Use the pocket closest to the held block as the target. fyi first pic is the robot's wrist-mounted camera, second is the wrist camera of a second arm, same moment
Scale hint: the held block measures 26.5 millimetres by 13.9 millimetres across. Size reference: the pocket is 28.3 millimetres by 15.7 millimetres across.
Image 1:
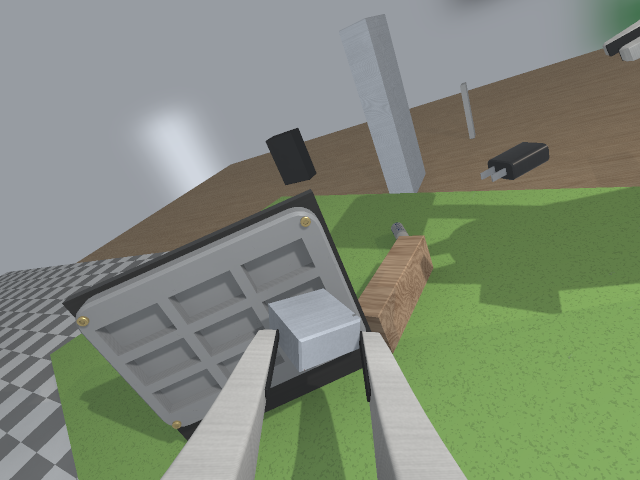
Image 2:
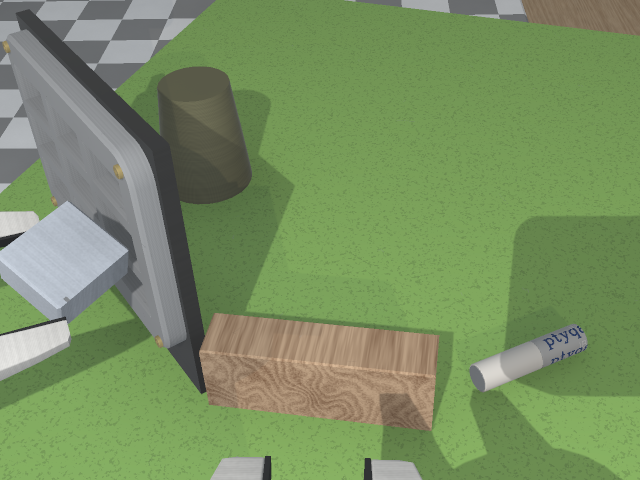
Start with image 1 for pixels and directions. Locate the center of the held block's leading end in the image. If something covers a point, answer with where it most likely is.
[296, 308]
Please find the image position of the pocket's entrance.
[297, 302]
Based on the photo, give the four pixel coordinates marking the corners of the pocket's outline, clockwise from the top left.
[261, 302], [319, 276], [331, 302], [276, 327]
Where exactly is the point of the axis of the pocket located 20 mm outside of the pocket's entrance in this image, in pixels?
[303, 329]
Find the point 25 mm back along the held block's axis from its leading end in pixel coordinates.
[325, 339]
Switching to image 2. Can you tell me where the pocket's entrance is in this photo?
[117, 232]
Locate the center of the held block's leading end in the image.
[99, 235]
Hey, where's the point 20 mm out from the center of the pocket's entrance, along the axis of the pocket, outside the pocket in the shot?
[59, 256]
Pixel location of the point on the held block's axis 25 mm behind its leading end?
[39, 284]
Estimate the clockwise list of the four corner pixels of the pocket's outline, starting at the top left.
[95, 192], [131, 235], [140, 273], [105, 229]
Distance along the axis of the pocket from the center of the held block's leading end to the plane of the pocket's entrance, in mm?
5.7 mm
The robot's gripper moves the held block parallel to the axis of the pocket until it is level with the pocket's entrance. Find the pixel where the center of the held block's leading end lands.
[116, 228]
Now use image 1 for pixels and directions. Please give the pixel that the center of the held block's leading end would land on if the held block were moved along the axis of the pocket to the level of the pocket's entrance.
[295, 301]
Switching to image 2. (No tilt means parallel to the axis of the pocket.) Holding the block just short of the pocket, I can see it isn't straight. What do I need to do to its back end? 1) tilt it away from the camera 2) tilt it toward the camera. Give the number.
1
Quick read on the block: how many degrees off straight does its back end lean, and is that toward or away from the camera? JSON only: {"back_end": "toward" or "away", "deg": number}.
{"back_end": "toward", "deg": 12}
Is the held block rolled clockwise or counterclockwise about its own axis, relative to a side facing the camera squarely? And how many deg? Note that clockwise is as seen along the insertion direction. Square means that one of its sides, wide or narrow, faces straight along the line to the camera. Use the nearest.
counterclockwise, 24°
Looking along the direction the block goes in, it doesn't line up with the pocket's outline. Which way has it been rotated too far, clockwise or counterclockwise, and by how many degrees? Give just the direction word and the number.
clockwise 23
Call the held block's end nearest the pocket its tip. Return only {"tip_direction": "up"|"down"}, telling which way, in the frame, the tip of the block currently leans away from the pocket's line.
{"tip_direction": "up"}
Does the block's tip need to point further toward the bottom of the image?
Yes
